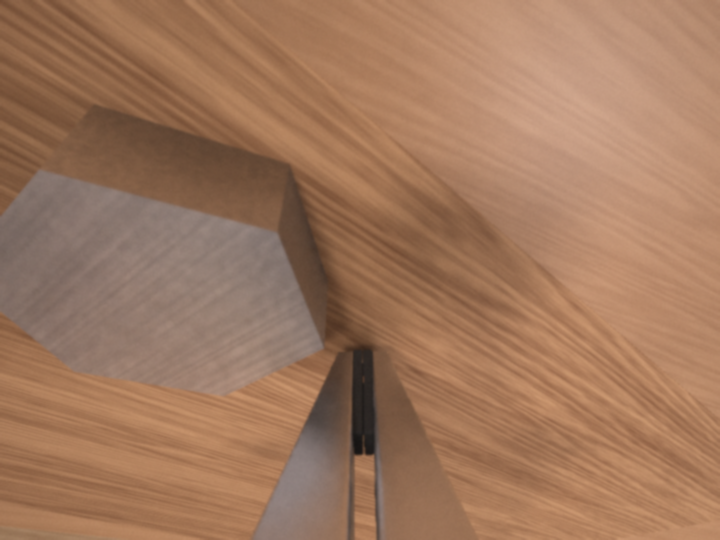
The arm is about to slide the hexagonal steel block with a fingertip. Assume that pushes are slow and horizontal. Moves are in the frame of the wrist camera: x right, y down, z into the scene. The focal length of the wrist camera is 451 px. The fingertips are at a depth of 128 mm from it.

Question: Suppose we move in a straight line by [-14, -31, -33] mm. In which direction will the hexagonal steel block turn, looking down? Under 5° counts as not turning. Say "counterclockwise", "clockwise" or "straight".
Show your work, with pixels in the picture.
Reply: The push goes from [363, 362] to [296, 248].
In the picture, it goes mostly up.
The center of mass is at [171, 277]. Projected to the push's height, it's at [177, 261].
The push's line passes right of the center of mass.
Pushing up, right of the center of mass, turns it counterclockwise.
Answer: counterclockwise
